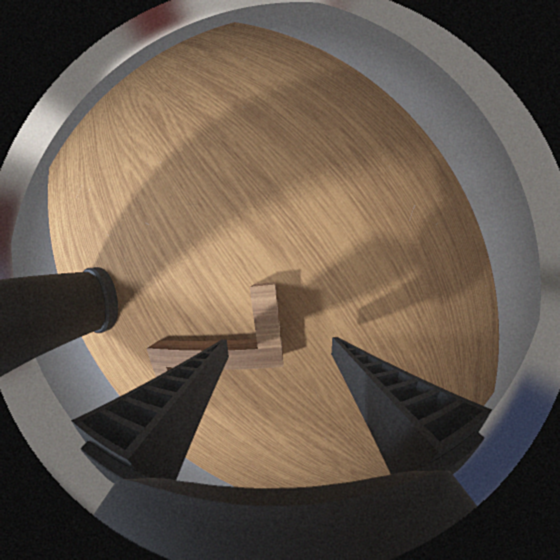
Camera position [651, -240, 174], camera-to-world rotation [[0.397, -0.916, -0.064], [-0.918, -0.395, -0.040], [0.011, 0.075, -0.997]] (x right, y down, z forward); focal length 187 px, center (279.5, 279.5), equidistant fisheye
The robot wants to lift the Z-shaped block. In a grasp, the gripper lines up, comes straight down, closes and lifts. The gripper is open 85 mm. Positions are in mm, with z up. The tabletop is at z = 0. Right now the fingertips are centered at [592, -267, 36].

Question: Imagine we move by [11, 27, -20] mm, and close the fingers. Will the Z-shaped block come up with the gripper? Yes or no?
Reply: Yes
